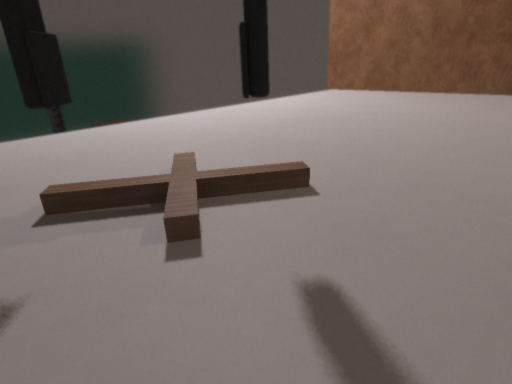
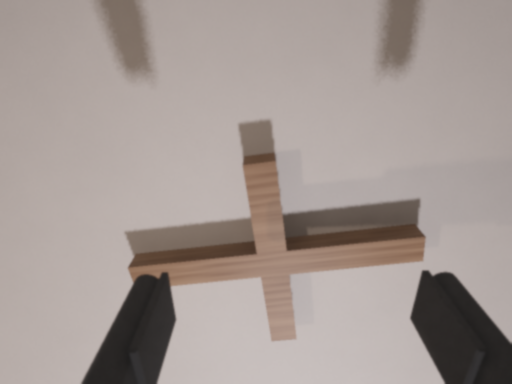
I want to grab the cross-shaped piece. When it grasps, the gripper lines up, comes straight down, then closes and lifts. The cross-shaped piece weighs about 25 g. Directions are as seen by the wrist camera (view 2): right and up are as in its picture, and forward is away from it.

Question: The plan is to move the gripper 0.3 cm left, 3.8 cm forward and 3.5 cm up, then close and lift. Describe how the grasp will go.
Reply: It's held firmly, and lifts cleanly.

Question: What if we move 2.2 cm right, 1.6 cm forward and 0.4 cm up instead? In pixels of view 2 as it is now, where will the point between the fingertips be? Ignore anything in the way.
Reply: [344, 272]

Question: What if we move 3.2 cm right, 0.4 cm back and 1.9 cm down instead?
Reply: [391, 358]

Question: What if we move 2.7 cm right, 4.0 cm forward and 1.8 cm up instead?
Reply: [341, 230]

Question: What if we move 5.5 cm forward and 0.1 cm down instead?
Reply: [280, 262]

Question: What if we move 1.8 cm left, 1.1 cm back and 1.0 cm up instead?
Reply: [238, 275]

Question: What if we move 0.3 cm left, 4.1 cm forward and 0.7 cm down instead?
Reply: [276, 282]

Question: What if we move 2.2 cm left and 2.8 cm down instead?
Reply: [227, 376]
